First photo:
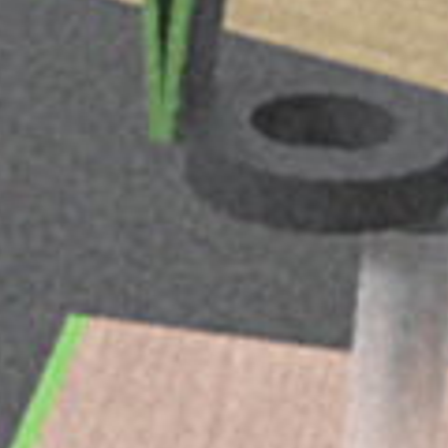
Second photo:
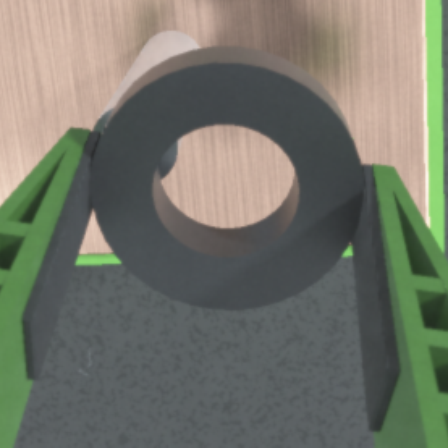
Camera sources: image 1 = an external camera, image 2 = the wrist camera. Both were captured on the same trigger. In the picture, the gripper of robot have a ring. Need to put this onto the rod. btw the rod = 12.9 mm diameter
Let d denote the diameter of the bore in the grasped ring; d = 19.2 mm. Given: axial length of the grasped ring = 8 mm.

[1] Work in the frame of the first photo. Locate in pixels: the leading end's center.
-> x=320, y=176
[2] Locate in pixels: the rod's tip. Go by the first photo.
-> x=417, y=211
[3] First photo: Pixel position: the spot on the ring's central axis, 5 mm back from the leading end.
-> x=322, y=141
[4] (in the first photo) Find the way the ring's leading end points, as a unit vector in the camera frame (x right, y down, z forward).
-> [-0.05, 0.92, 0.38]
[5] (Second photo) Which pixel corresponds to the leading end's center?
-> x=226, y=167
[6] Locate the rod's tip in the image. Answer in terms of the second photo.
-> x=134, y=146
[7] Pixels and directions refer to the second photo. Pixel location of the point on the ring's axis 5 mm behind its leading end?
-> x=225, y=183
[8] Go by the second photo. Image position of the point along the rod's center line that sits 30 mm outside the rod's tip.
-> x=88, y=248
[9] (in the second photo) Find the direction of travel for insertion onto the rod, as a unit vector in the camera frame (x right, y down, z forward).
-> [0.11, -0.25, 0.96]
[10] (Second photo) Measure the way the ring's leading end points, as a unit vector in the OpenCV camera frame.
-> [0.08, -0.29, 0.95]
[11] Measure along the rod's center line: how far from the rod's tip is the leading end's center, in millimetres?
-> 1.5 mm
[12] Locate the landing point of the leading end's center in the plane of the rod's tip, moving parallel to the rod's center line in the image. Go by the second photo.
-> x=226, y=163
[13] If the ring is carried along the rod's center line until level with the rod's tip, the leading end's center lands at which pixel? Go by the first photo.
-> x=319, y=187
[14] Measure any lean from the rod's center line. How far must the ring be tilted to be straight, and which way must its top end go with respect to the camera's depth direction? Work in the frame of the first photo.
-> 3 degrees, top end toward the camera
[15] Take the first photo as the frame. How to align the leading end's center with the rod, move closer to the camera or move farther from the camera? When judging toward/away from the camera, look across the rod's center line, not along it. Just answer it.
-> Closer
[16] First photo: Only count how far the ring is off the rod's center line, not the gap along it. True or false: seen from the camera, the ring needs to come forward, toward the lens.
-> True
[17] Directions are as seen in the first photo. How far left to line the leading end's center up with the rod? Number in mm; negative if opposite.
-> -12.9
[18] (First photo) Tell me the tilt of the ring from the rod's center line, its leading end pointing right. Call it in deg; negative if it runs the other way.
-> 1
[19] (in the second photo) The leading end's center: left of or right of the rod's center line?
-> Right
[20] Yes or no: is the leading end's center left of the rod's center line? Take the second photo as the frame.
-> No
